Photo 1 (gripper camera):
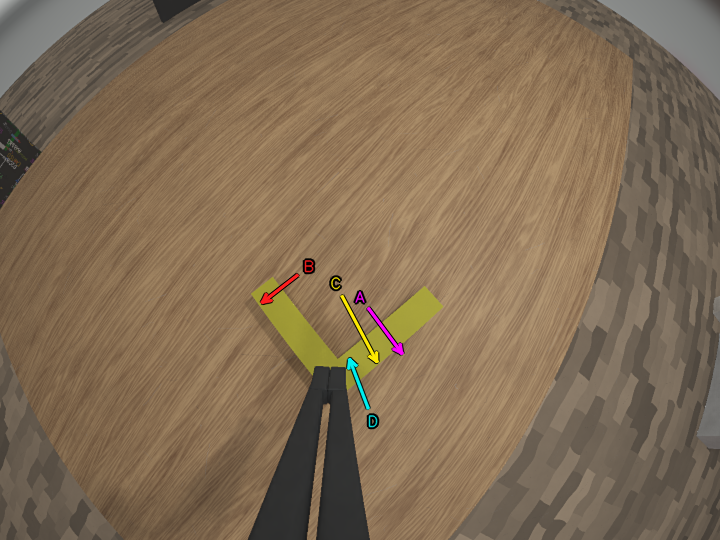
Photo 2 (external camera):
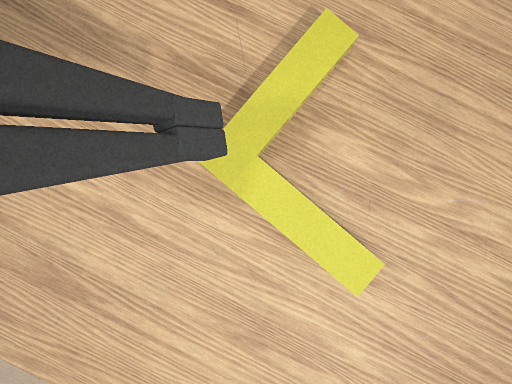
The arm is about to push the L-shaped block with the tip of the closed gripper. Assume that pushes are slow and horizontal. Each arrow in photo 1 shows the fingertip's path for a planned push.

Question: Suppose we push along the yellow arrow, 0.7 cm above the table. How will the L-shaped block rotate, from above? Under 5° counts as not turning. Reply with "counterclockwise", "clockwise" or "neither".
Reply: clockwise
